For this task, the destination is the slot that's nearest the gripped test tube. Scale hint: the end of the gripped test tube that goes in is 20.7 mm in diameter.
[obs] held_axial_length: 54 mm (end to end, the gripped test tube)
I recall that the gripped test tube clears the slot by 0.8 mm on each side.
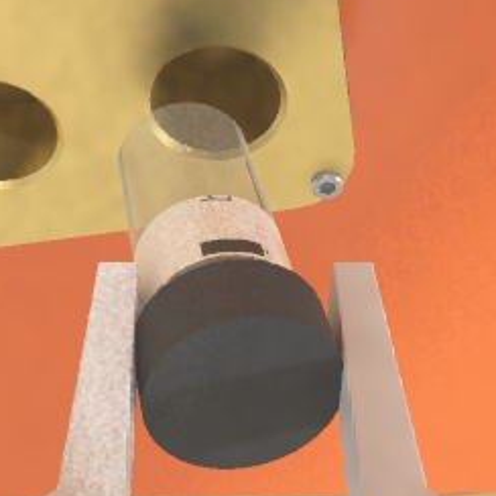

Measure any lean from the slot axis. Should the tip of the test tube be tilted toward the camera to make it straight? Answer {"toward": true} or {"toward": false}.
{"toward": true}
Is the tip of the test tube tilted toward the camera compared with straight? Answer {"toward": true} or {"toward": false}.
{"toward": false}
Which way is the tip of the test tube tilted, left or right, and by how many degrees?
Left, 9 degrees
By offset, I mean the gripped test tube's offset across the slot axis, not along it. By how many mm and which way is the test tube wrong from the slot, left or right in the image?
5 mm left
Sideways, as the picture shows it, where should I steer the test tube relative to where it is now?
Further right
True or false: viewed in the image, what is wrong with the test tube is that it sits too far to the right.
False
